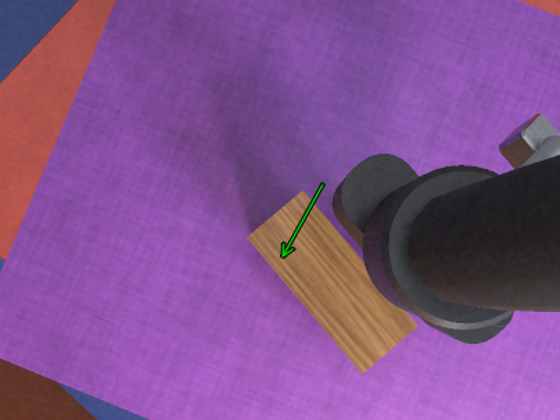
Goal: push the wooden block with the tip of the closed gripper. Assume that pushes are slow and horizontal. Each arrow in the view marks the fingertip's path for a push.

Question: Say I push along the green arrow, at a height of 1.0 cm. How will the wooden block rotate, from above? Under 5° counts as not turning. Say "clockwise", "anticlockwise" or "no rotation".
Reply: anticlockwise

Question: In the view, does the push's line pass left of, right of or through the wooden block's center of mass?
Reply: Left of it
